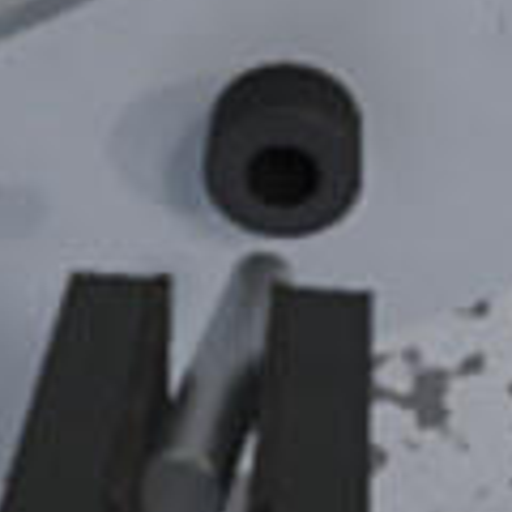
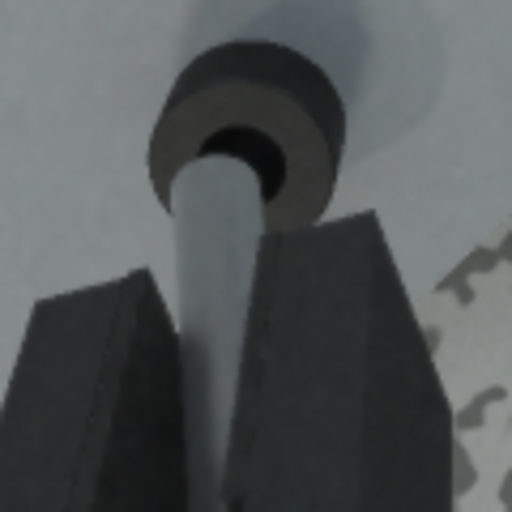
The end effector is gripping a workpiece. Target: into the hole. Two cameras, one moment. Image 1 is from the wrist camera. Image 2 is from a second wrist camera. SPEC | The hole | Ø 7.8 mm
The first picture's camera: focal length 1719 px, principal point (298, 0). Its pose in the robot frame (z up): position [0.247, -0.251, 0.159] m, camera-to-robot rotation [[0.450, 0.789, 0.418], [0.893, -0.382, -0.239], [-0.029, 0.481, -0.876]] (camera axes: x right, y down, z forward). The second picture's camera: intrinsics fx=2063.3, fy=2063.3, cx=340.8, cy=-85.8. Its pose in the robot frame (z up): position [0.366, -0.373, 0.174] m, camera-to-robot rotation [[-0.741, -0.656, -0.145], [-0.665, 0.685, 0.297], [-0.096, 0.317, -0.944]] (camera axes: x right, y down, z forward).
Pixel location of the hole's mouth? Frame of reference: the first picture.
(283, 176)
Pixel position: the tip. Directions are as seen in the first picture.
(264, 284)
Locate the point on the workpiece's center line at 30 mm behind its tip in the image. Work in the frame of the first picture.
(202, 438)
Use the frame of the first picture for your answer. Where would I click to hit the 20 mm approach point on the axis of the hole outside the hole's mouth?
(274, 302)
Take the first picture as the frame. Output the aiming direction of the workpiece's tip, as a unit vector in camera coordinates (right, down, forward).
[0.15, -0.25, 0.96]
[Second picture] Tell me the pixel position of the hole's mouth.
(241, 167)
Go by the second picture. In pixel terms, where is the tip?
(215, 189)
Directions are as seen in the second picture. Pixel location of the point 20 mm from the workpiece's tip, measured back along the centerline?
(230, 360)
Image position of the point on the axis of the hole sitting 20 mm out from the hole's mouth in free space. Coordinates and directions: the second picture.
(204, 281)
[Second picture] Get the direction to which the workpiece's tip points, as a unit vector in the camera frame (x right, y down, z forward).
[-0.11, -0.49, 0.87]
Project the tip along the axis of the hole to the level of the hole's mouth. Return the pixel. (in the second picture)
(238, 123)
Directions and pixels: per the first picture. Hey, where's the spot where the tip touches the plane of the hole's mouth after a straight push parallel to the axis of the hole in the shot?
(270, 207)
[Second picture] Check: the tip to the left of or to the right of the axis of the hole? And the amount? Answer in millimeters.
Left, 1.4 mm
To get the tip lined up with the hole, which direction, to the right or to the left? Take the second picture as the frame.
Right
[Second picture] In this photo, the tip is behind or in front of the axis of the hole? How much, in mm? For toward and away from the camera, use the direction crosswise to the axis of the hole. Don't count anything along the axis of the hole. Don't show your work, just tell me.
In front, 3.8 mm
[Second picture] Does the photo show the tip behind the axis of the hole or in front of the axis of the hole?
In front
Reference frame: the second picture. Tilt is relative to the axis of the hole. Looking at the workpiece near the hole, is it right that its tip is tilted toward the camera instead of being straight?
Yes
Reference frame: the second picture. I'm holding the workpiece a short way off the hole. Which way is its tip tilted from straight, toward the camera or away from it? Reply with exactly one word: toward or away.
toward
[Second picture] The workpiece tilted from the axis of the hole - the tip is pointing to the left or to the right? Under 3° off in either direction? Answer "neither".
Left
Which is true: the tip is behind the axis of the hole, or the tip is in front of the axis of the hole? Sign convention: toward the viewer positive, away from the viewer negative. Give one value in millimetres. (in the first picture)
-4.0
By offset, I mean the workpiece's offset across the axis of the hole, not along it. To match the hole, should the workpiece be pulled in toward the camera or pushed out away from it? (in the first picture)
Pulled in
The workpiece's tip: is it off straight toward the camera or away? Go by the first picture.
Away, by 14°.
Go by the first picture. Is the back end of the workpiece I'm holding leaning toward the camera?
Yes.
